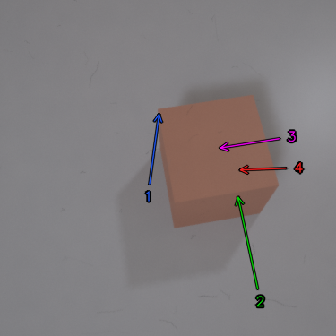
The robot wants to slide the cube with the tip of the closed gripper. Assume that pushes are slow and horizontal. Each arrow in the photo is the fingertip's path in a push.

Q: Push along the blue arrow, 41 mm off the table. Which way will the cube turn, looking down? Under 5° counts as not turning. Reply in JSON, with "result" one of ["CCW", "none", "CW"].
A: {"result": "CW"}
